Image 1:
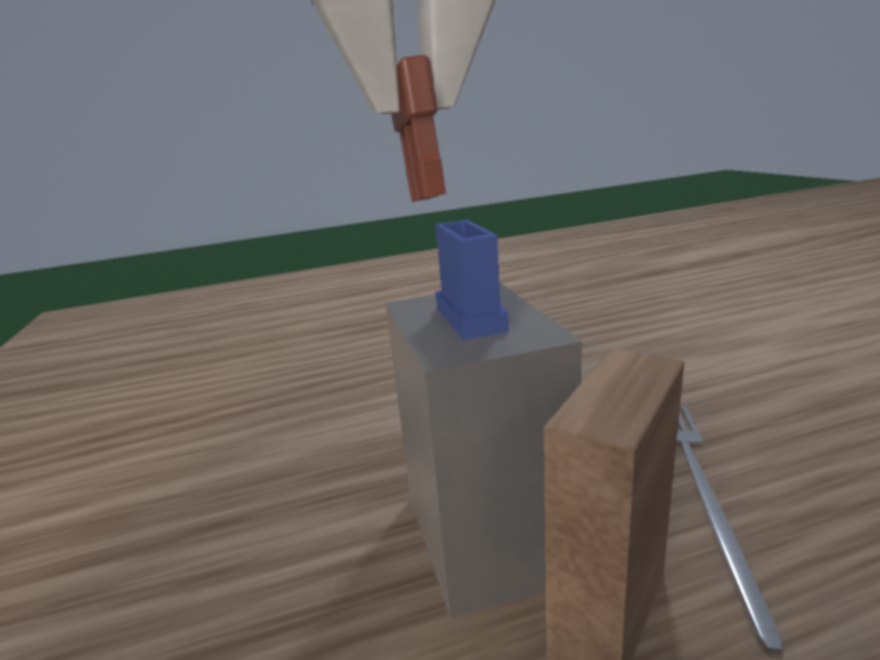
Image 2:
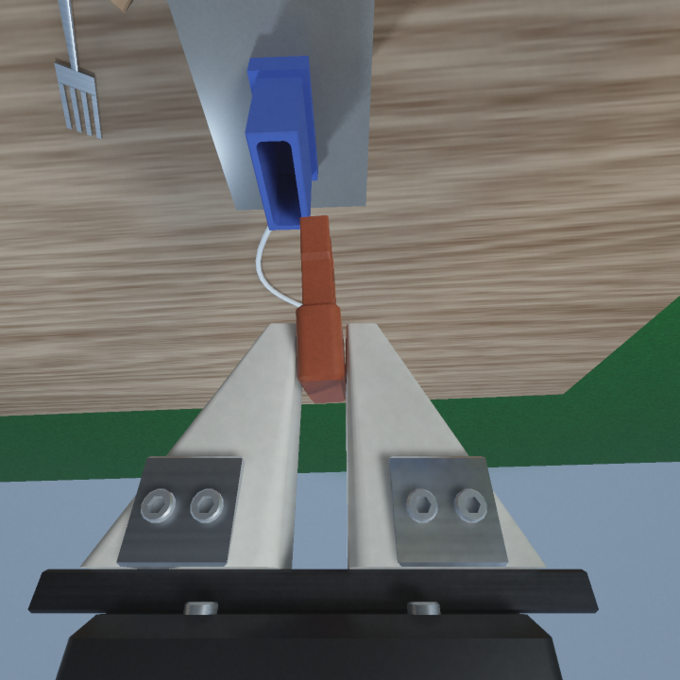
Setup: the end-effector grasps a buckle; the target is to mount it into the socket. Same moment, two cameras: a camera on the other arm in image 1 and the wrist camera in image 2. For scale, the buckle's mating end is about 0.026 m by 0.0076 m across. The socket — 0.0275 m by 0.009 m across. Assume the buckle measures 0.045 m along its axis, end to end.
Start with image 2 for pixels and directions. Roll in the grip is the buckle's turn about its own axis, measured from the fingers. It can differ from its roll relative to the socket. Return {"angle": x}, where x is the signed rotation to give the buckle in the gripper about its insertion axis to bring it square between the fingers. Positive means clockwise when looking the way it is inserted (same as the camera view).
{"angle": 2.6}
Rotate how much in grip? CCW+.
-2.6°
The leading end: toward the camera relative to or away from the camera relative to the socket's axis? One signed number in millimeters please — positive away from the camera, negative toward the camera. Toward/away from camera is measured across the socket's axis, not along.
+8.7
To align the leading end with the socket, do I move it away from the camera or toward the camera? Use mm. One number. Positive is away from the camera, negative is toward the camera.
-8.7
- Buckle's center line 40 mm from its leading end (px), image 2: (324,374)
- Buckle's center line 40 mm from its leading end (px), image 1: (408,83)
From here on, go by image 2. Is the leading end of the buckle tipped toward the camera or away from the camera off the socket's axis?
Toward
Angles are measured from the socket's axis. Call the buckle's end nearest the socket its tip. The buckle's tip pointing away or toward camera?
toward
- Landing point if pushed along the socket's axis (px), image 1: (430,227)
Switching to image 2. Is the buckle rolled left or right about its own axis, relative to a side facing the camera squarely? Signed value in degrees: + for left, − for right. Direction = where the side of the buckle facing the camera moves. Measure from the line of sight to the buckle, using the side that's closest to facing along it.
+4.2
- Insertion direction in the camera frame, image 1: [0.09, 0.92, 0.37]
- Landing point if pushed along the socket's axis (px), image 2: (318,216)
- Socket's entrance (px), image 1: (464,229)
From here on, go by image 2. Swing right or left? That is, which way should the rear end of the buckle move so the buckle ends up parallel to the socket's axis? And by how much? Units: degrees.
Left, 4.1°
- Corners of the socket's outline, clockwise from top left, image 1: (442,224), (464,221), (489,234), (464,238)
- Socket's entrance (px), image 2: (281,188)
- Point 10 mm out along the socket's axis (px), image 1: (462,201)
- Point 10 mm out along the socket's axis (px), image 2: (279,212)
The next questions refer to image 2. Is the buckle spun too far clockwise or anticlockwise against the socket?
anticlockwise
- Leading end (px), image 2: (318,242)
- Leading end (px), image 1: (428,198)
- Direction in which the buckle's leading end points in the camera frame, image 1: [0.18, 0.96, 0.20]
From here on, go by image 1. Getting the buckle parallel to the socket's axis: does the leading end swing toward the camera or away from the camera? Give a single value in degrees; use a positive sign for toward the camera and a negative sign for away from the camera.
-10.2
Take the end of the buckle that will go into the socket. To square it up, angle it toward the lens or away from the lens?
Away from the lens
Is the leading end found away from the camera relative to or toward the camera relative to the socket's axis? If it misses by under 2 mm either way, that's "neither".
Away
